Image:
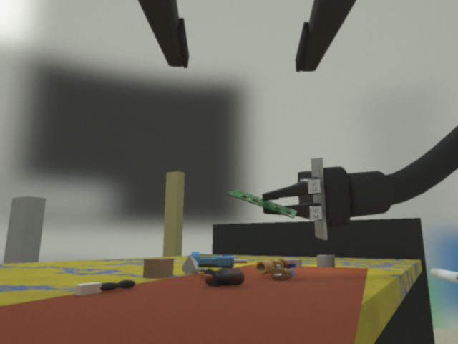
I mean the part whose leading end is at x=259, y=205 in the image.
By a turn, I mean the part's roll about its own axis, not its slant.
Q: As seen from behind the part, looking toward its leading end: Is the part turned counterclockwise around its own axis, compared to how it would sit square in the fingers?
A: yes
